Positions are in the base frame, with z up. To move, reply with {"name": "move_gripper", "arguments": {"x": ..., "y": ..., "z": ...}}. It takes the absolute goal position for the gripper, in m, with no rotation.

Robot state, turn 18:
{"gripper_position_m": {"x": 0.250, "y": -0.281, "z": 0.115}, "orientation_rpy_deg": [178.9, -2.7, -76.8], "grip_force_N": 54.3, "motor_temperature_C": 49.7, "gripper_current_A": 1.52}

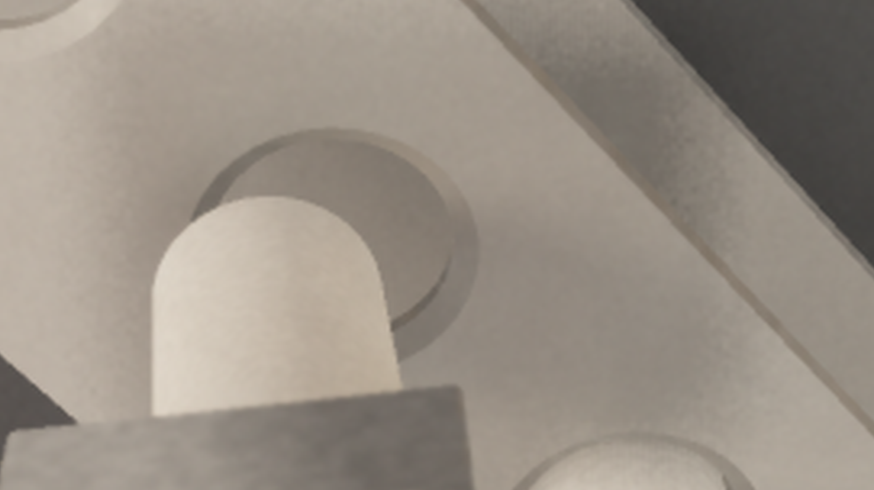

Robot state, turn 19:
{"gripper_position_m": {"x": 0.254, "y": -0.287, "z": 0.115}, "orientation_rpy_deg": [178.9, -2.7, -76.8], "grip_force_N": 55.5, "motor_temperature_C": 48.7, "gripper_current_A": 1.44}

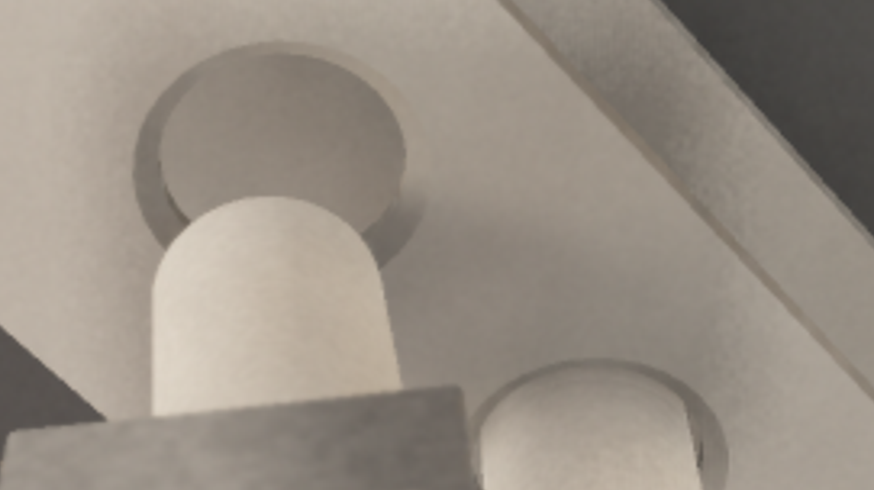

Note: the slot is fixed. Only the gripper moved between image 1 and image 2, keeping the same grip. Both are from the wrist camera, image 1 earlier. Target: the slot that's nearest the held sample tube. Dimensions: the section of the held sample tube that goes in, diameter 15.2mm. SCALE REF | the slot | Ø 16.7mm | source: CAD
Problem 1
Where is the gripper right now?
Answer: {"x": 0.254, "y": -0.287, "z": 0.115}
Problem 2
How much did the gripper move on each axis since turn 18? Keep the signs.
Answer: {"x": 0.004, "y": -0.006, "z": 0.000}
